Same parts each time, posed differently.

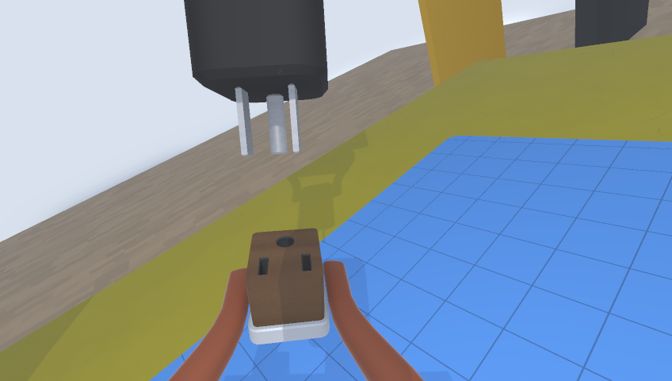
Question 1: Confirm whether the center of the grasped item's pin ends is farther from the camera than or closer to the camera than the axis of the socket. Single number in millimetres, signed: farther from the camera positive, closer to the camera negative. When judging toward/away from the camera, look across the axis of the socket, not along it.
3
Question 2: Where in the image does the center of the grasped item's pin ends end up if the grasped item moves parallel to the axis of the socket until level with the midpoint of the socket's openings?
(284, 247)

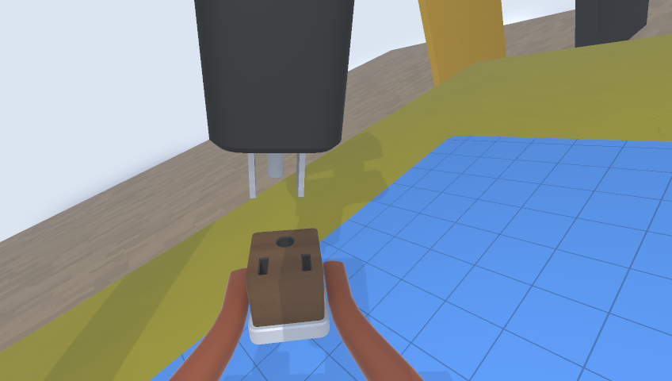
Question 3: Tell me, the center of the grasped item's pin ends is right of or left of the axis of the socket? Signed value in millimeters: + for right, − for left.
-1
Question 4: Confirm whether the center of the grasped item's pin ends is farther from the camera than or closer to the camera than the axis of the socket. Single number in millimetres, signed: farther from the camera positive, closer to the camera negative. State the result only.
5
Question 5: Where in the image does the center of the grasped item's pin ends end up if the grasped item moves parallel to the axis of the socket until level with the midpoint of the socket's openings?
(281, 244)

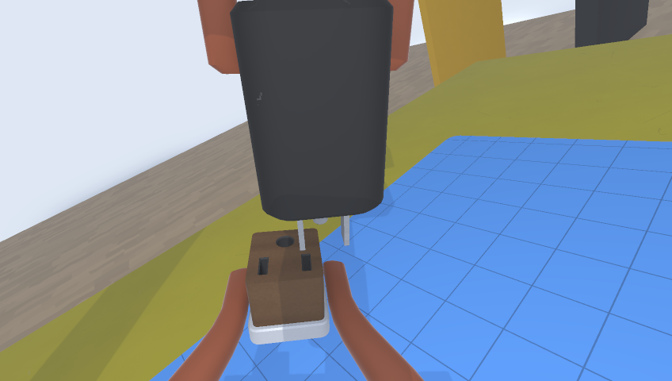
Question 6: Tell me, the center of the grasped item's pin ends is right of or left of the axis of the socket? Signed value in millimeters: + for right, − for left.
12
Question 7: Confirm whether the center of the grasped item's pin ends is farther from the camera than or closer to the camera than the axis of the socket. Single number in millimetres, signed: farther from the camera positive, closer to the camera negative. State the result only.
1
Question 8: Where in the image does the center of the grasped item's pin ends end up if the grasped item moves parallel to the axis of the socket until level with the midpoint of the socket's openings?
(322, 248)

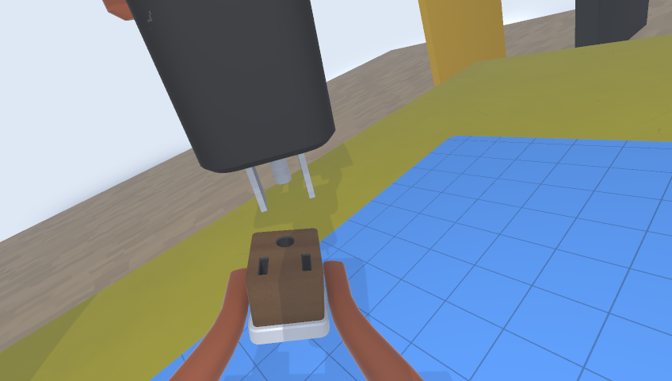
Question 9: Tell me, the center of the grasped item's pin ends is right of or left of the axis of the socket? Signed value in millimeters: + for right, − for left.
2
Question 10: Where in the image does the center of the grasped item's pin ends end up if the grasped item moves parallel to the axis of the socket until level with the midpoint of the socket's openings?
(291, 252)

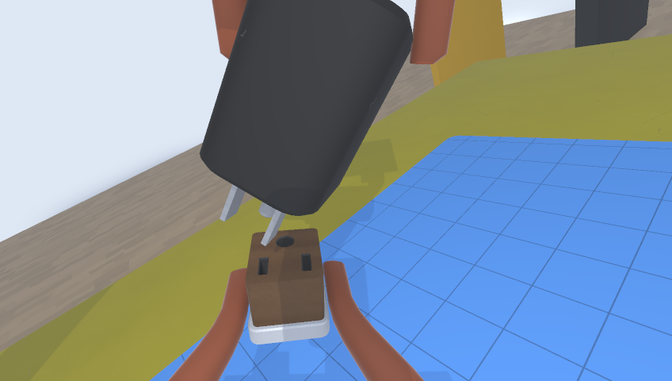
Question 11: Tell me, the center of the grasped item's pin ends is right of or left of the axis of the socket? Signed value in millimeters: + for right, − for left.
-7
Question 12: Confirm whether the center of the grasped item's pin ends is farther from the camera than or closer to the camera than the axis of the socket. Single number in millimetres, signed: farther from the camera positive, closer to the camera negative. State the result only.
0
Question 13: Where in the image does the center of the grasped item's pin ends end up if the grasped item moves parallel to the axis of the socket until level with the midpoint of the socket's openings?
(261, 257)
